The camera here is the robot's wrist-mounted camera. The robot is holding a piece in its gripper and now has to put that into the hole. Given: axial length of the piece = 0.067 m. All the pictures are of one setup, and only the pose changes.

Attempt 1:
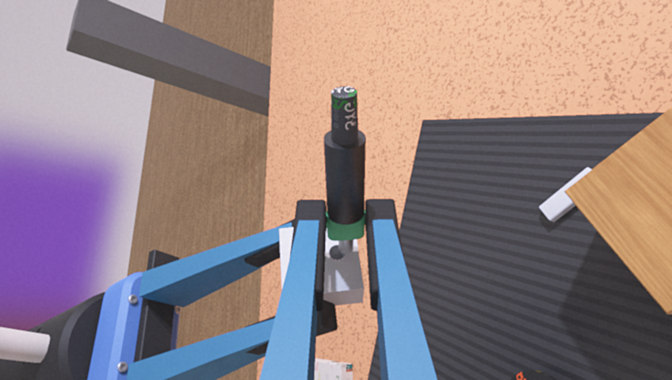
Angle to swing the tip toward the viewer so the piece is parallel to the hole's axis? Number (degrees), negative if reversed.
-18

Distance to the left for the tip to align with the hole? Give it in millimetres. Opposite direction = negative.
3.5

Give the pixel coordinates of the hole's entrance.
[337, 252]

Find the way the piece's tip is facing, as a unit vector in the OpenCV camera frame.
[0.03, 0.79, 0.61]

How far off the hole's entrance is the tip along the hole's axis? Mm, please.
2.7 mm

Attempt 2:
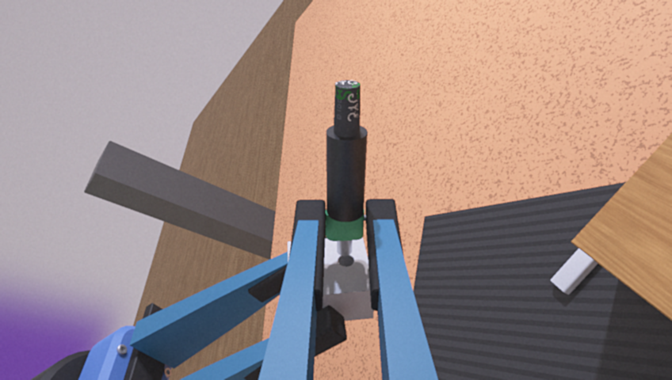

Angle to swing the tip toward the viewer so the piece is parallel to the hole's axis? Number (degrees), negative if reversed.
-4

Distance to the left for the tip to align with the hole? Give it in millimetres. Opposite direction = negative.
-0.7

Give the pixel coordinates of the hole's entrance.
[346, 260]

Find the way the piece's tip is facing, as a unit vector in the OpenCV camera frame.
[0.00, 0.85, 0.52]

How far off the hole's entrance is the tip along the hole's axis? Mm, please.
3.1 mm
